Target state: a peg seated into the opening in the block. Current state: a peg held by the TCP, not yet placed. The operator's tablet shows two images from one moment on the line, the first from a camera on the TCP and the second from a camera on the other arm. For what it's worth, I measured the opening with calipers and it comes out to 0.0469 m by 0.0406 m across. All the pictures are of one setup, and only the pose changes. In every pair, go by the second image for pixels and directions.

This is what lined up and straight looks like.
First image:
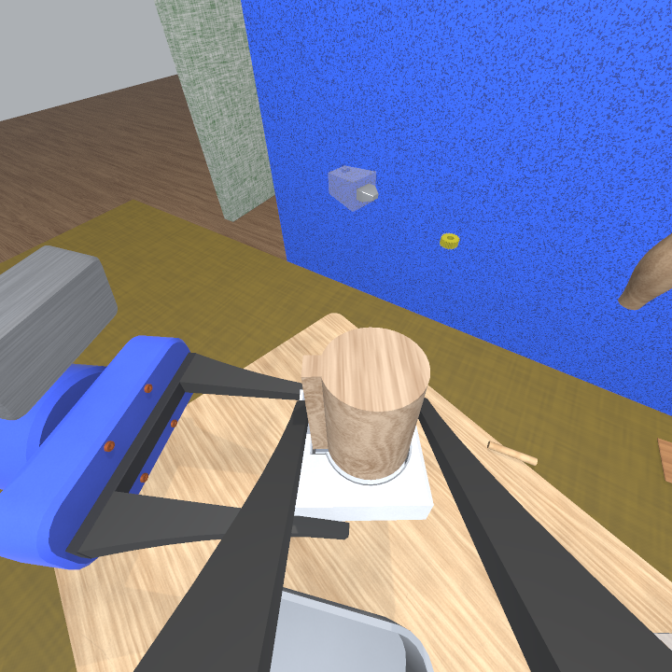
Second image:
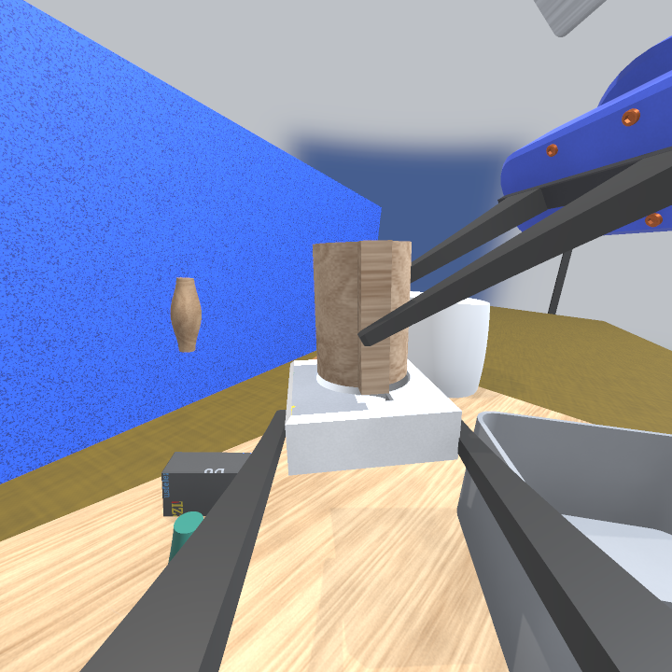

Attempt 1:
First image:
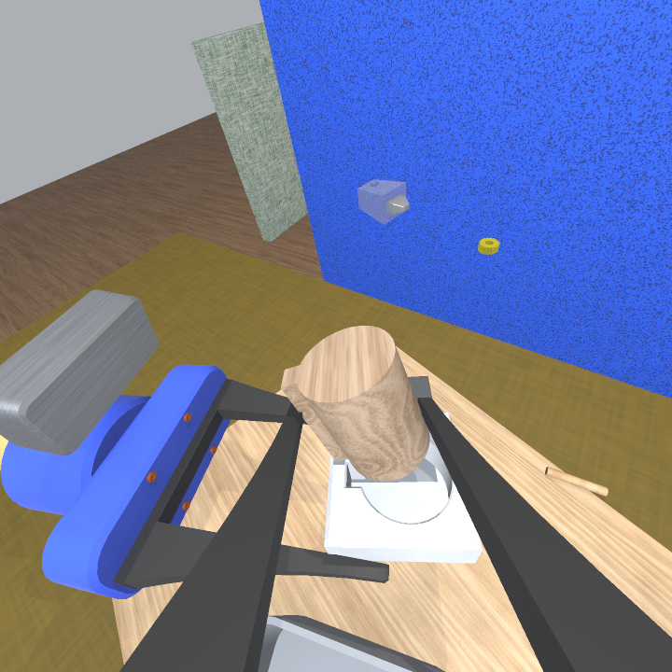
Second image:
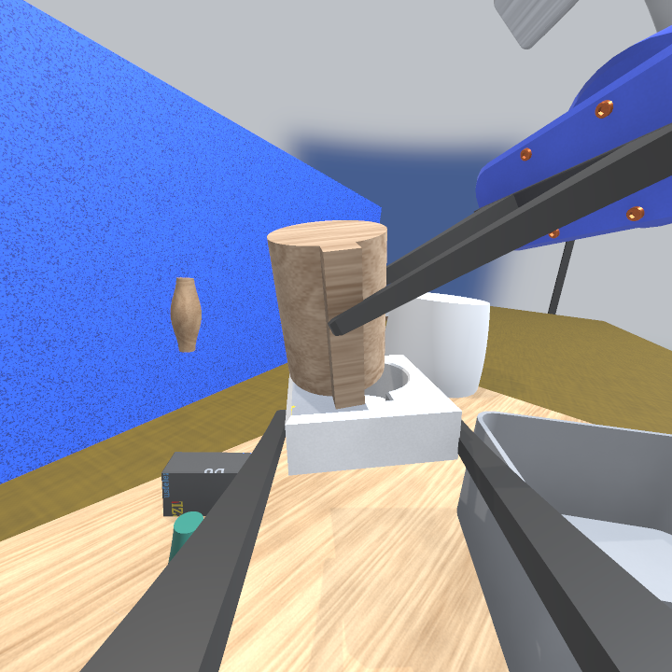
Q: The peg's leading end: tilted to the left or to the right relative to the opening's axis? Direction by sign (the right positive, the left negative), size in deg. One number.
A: 2
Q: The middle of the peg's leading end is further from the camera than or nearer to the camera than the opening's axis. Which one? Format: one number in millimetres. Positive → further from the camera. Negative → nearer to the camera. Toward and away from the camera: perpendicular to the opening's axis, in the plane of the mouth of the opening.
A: -9
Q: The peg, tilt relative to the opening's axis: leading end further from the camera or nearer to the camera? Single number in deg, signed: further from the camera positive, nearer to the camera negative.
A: 15
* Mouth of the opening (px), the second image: (361, 374)
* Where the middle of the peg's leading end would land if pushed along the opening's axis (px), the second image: (336, 381)

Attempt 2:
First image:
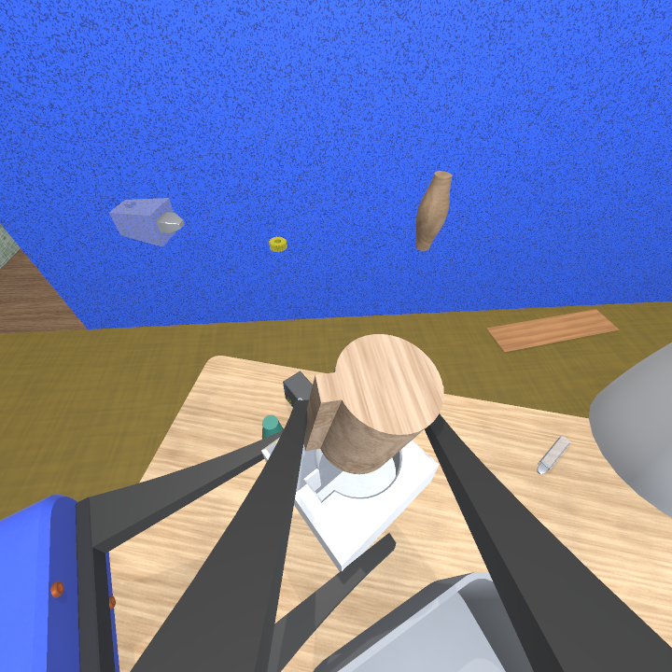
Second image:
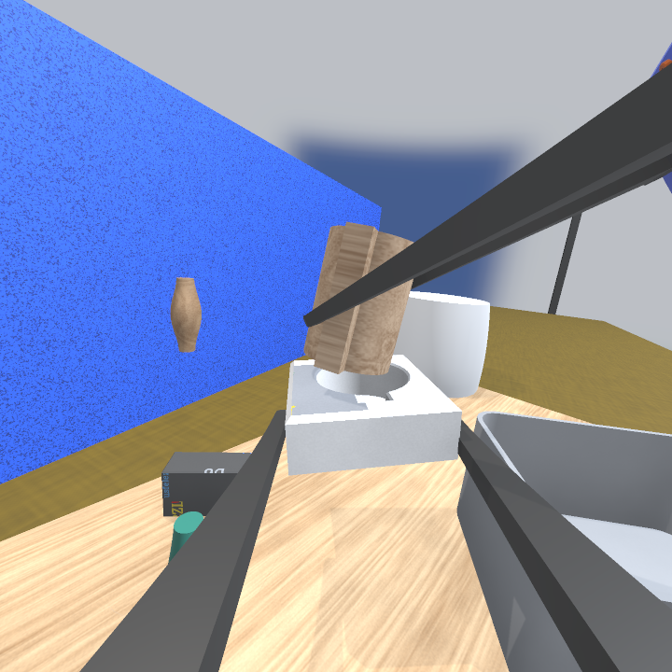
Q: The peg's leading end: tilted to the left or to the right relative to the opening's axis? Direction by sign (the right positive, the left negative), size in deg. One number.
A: -14
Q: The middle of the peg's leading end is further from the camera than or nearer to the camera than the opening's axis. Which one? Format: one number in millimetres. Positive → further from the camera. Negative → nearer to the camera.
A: 3
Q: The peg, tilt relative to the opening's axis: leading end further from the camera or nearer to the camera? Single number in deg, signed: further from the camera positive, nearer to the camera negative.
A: -5
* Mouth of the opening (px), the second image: (361, 374)
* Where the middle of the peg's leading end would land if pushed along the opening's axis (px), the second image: (346, 371)

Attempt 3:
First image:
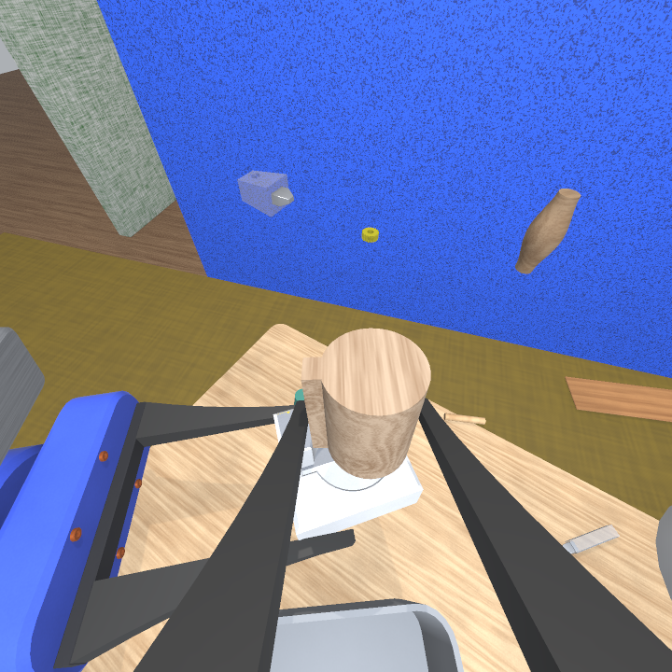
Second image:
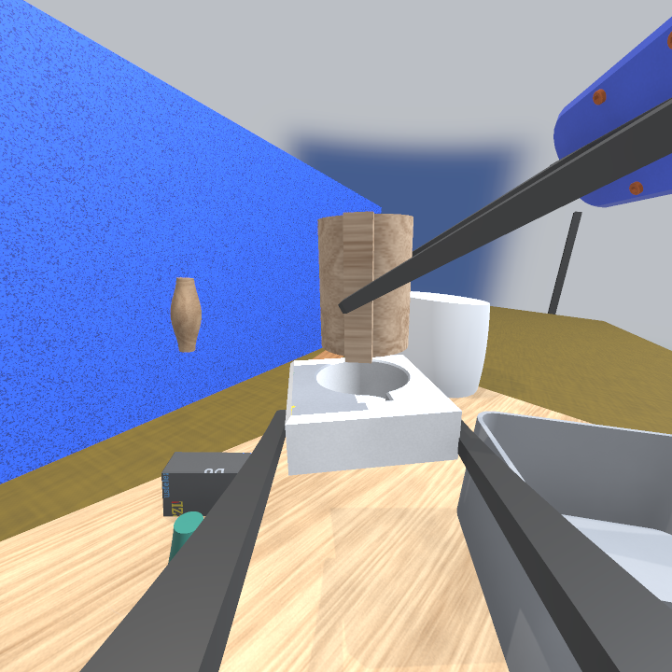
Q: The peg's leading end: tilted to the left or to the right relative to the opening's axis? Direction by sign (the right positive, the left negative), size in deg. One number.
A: 0
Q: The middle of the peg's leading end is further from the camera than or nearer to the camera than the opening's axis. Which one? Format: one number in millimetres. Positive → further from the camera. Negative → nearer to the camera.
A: 7
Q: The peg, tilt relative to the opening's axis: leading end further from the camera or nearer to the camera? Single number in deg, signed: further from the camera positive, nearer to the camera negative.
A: 0
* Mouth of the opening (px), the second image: (361, 374)
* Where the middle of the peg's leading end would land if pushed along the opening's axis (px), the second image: (364, 368)

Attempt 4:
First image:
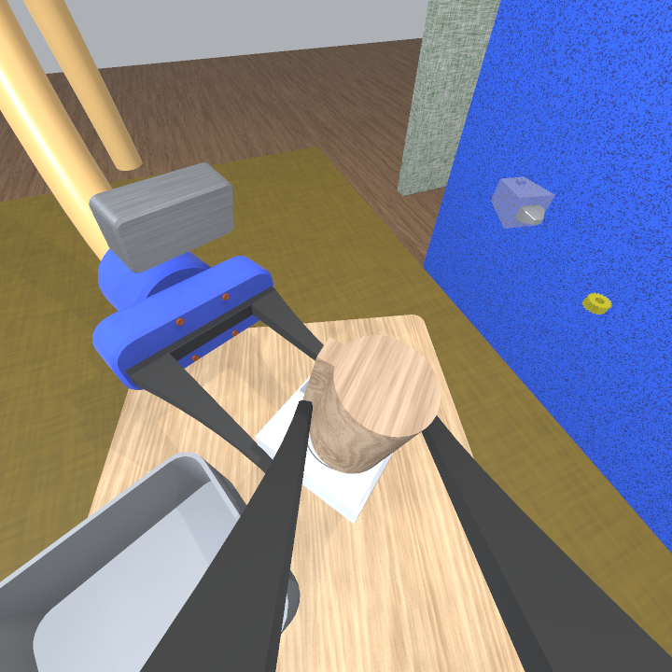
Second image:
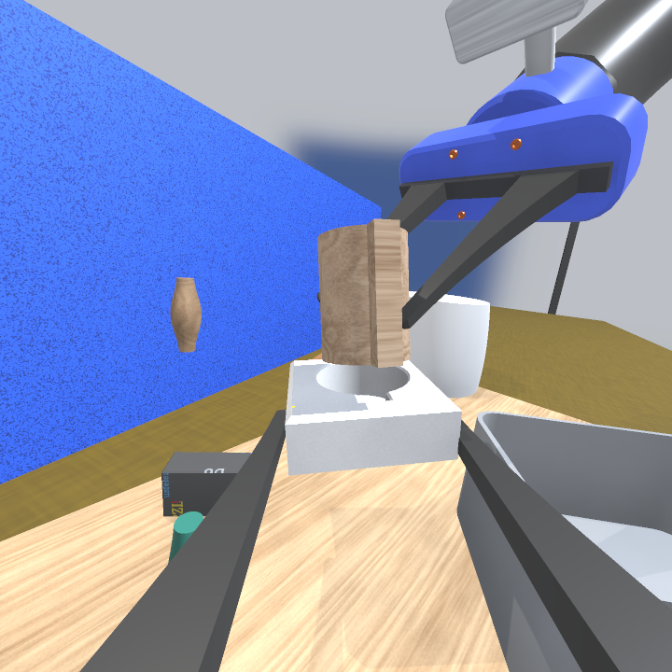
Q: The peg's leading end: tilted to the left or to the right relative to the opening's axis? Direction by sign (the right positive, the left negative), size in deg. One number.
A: 2
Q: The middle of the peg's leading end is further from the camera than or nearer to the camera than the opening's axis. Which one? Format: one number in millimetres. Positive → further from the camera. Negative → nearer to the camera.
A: 4
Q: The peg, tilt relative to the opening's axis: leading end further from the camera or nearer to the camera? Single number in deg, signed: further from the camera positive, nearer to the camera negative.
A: -11
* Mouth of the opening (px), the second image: (361, 374)
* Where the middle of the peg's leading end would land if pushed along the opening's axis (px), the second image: (365, 371)
